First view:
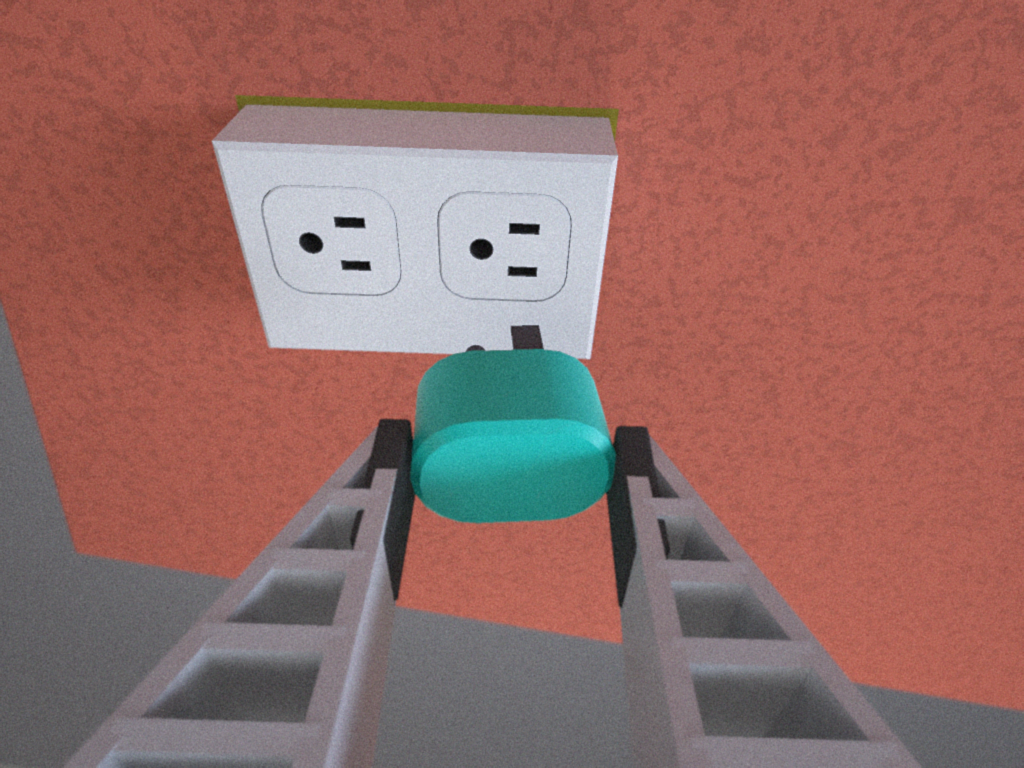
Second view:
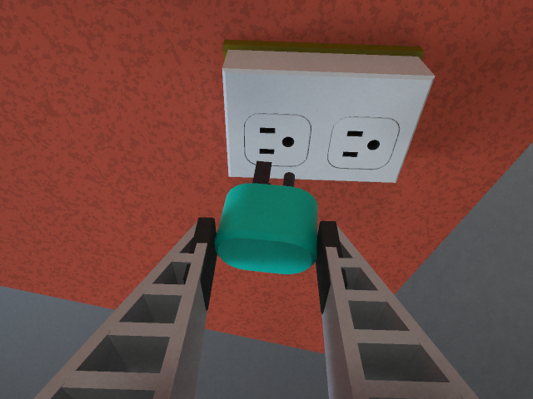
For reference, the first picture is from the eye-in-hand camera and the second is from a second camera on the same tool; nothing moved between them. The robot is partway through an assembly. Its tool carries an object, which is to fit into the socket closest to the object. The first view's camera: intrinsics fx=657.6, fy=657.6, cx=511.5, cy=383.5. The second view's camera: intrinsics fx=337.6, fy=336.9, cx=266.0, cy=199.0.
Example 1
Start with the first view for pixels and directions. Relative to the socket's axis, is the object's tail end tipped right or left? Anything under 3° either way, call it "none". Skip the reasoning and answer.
right
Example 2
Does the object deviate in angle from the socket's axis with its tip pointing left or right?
left
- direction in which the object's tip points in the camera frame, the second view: [0.11, -0.74, 0.66]
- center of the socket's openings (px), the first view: (503, 250)
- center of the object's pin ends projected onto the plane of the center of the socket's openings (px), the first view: (506, 269)
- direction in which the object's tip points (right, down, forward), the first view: [-0.07, -0.57, 0.82]
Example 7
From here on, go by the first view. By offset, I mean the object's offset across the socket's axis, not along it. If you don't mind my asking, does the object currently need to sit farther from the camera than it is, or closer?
closer
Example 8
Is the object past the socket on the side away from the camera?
Yes
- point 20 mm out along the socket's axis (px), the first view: (501, 292)
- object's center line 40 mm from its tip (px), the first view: (514, 471)
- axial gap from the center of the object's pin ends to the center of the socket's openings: 36 mm
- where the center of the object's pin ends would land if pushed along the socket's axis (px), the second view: (276, 131)
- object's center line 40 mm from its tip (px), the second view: (265, 251)
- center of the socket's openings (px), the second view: (276, 141)
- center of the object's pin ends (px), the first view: (501, 351)
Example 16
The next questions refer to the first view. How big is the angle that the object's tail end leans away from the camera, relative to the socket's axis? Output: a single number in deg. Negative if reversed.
-7
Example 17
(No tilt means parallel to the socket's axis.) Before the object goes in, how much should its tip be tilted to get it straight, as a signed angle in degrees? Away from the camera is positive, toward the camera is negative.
-7°
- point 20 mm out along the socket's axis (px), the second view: (276, 164)
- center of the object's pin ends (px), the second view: (275, 174)
